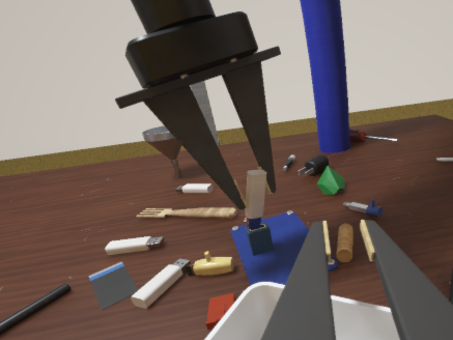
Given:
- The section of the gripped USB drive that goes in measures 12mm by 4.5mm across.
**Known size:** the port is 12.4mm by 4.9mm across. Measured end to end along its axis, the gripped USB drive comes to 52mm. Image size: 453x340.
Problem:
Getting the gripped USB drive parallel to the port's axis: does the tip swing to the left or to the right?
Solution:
right
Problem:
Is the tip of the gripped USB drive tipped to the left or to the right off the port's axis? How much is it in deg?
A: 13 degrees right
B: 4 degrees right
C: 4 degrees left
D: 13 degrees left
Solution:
D
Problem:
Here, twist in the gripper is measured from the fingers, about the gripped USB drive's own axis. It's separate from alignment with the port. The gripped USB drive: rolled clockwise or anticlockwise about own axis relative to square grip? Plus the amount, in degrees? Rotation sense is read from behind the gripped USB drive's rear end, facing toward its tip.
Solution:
Unclear from this view: somewhere between 9 degrees clockwise and 26 degrees anticlockwise. A closer look or another angle would help.
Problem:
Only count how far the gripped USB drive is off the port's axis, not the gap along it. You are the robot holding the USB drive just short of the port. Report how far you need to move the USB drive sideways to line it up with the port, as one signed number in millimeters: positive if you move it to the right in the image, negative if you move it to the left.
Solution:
+3.4 mm
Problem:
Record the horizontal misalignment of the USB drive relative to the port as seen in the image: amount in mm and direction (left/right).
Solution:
3.4 mm left
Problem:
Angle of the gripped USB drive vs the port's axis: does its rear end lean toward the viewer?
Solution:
yes
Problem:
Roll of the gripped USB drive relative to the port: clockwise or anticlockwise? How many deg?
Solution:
Unclear from this view: probably between 18 degrees clockwise and 17 degrees anticlockwise. I'd look again from closer, or from another side.
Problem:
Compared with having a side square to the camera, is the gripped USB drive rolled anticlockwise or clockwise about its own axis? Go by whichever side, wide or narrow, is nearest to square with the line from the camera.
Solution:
anticlockwise
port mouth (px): (257, 227)
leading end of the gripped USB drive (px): (253, 227)
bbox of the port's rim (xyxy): [249, 224, 264, 230]
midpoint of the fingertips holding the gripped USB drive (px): (258, 200)
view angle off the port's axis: 60 degrees
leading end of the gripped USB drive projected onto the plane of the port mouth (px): (253, 229)
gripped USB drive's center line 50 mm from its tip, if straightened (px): (241, 173)
